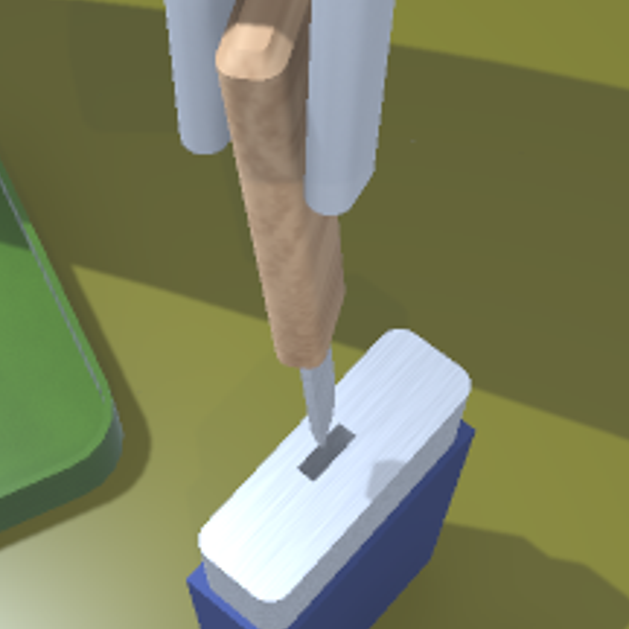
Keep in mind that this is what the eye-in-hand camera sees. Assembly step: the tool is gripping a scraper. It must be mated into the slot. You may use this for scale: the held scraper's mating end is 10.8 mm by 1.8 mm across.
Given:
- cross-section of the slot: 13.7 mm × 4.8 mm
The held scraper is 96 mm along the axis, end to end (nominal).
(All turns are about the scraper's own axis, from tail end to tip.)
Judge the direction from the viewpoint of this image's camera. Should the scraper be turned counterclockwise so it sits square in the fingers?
no
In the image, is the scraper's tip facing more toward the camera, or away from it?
away
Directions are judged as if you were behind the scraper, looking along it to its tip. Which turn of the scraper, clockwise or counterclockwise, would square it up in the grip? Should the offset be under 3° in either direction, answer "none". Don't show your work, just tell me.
clockwise
